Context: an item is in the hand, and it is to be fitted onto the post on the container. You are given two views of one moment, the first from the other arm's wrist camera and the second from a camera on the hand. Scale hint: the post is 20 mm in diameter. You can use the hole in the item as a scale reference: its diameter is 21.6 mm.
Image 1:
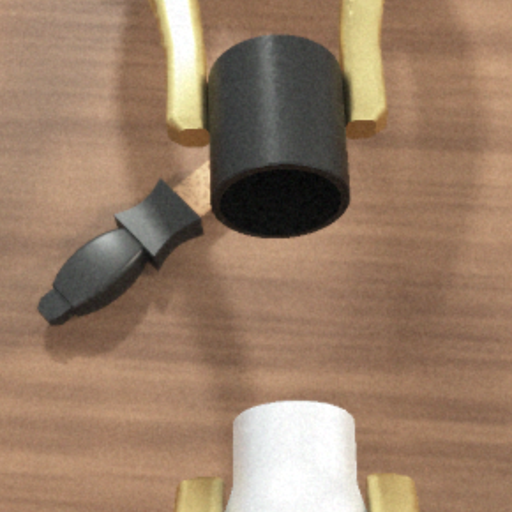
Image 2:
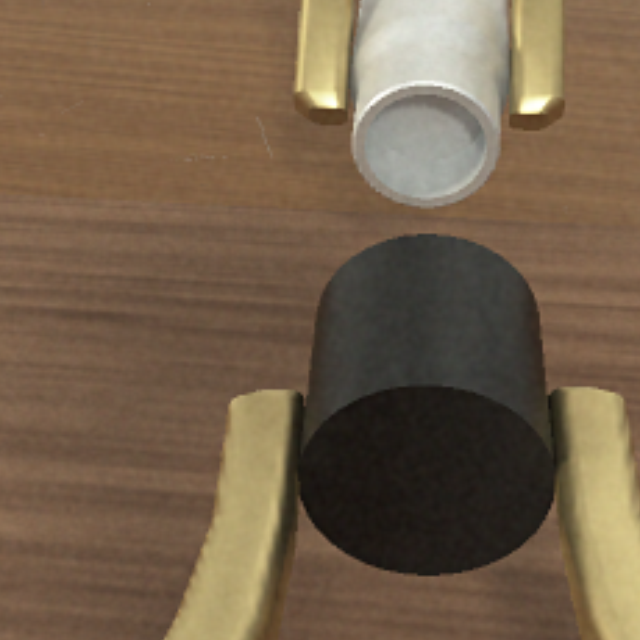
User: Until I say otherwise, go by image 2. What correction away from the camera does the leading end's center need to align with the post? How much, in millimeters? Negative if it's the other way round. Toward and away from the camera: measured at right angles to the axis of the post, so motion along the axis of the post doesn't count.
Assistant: 2
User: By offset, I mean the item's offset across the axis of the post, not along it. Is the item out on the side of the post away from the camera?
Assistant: No
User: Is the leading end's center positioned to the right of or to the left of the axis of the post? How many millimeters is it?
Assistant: 1 mm right
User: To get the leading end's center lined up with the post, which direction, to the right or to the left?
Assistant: Left
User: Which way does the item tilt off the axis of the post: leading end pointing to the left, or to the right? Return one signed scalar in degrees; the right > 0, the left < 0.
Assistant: -1
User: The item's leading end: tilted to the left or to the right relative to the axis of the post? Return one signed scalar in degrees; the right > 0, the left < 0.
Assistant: -1
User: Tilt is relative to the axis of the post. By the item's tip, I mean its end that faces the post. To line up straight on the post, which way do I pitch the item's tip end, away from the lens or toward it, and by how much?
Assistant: Toward the lens, 2°
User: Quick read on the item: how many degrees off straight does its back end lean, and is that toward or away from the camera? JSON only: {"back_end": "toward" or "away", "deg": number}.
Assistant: {"back_end": "toward", "deg": 2}
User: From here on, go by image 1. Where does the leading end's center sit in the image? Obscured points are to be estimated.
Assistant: (280, 204)
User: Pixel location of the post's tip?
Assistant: (293, 422)
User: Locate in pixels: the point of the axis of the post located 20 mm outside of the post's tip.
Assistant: (291, 313)
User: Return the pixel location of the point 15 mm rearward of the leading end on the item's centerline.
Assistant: (277, 132)
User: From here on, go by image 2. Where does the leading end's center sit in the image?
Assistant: (427, 326)
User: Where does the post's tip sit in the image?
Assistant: (425, 147)
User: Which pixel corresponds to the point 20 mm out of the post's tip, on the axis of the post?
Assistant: (420, 233)
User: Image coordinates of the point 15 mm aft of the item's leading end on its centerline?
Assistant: (426, 413)
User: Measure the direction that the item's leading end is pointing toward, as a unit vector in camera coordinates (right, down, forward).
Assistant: [0.05, -0.58, 0.81]
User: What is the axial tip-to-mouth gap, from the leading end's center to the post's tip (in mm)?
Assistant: 41
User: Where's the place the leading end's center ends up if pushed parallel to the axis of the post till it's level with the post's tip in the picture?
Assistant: (436, 135)
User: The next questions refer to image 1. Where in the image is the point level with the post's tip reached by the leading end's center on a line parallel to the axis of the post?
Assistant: (284, 418)
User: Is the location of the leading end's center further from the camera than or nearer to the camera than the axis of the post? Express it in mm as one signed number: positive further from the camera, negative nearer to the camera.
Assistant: -2
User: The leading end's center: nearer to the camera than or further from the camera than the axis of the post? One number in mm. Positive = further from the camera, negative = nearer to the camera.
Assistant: -2
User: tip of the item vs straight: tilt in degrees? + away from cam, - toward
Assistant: +2°
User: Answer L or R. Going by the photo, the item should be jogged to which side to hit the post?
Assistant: R
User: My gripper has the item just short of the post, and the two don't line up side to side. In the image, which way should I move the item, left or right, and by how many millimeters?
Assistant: Right, 1 mm
